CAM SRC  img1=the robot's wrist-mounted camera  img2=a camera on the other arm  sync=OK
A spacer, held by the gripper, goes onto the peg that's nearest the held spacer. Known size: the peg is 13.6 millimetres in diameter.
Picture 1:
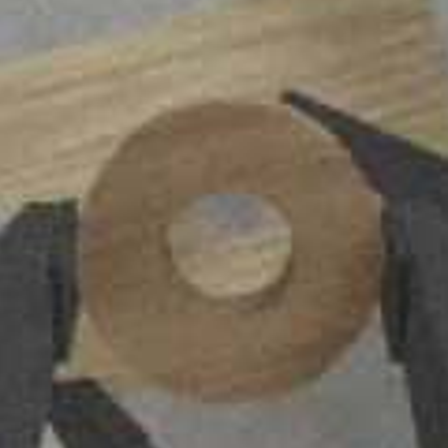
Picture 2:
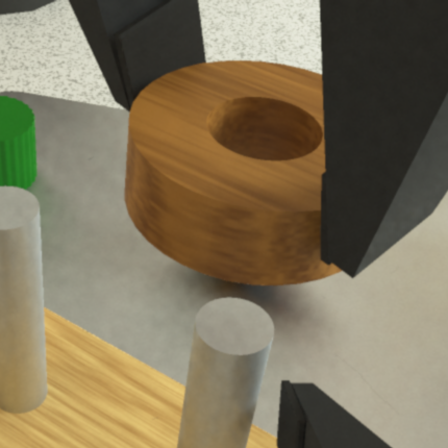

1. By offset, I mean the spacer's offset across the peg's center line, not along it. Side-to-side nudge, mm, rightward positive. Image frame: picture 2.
1.2 mm
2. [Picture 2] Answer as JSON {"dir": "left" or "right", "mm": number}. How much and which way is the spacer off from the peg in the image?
{"dir": "left", "mm": 1.2}
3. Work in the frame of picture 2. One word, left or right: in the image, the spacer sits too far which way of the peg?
left
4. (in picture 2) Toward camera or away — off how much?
1.2 mm toward the camera.
